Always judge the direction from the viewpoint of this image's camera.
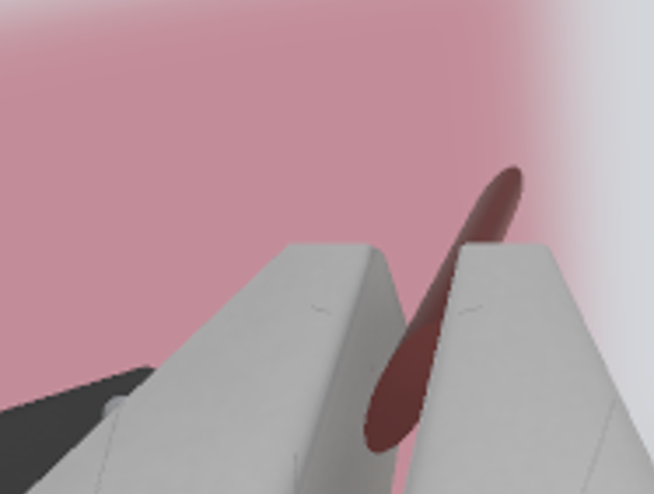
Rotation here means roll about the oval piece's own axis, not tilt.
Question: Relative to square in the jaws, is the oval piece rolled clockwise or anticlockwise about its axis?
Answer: clockwise
